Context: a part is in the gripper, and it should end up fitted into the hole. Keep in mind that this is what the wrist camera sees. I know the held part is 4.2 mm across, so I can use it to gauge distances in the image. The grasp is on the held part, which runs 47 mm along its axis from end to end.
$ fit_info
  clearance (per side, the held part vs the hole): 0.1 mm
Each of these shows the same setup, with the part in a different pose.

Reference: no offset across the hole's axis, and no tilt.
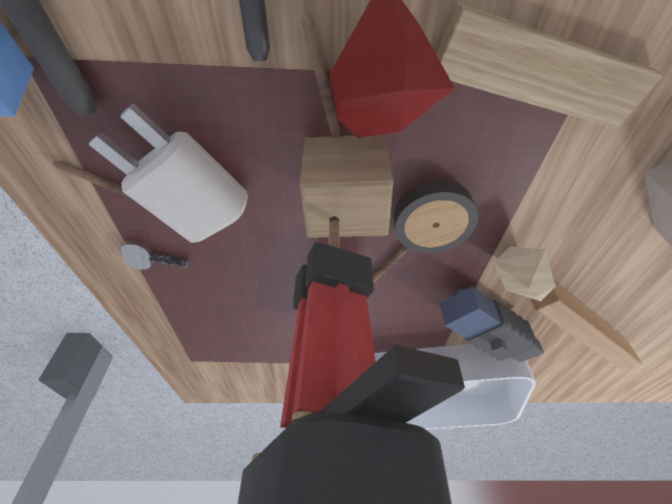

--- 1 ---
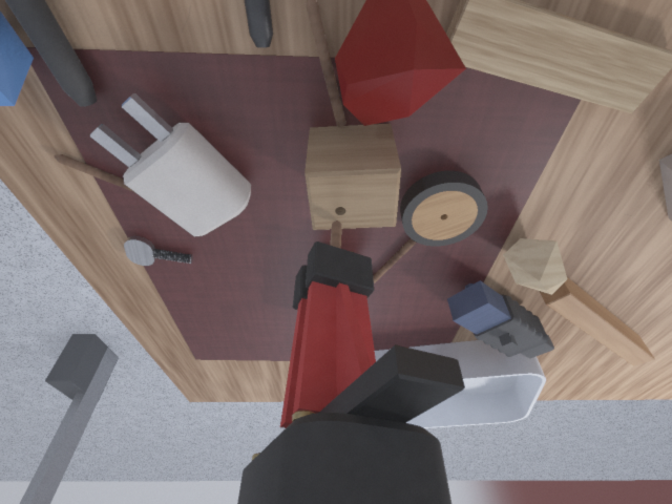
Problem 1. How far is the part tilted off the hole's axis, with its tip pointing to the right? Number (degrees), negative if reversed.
2
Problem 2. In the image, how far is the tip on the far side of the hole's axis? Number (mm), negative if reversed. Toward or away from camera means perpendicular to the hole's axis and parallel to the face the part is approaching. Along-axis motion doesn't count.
5.2
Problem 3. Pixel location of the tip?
[337, 221]

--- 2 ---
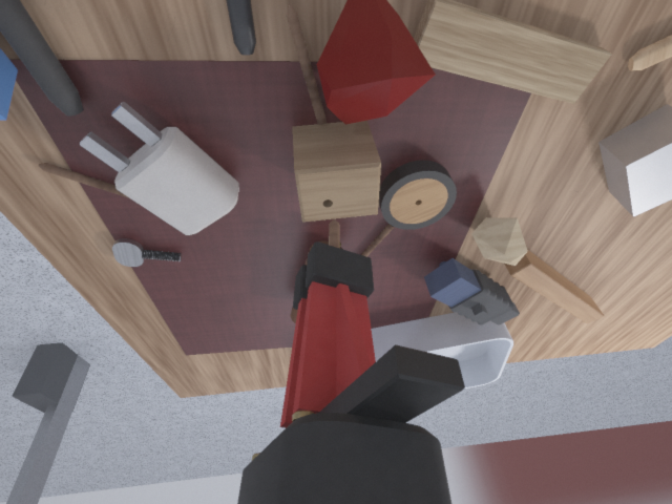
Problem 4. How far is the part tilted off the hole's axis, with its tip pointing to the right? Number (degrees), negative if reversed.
6
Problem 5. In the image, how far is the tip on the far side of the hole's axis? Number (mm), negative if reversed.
-1.5
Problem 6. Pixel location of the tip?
[334, 220]

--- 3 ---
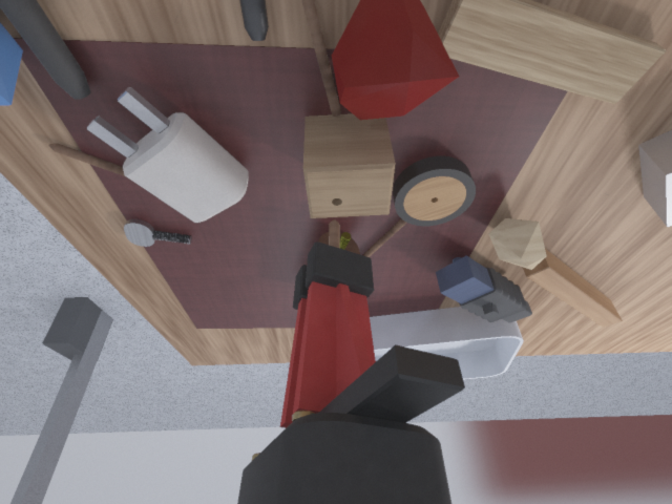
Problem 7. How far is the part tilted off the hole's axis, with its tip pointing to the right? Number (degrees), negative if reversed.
1
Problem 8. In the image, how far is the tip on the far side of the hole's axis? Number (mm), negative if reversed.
2.0
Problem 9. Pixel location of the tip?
[334, 220]

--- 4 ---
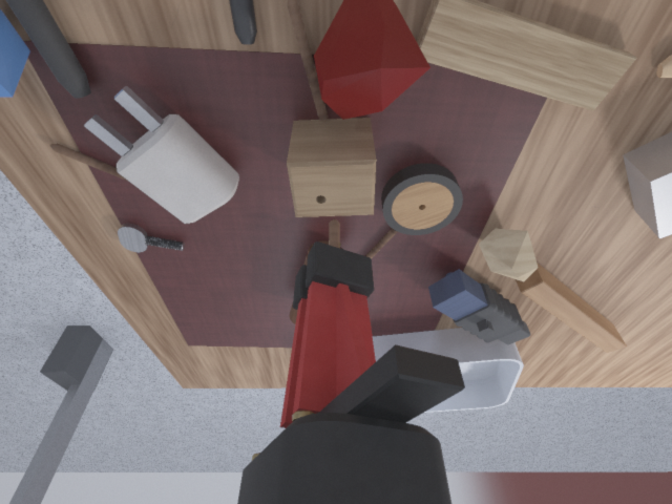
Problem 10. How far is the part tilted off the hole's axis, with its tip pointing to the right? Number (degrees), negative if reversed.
0
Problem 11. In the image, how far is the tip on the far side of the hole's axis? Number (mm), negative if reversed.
1.5
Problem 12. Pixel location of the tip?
[334, 219]
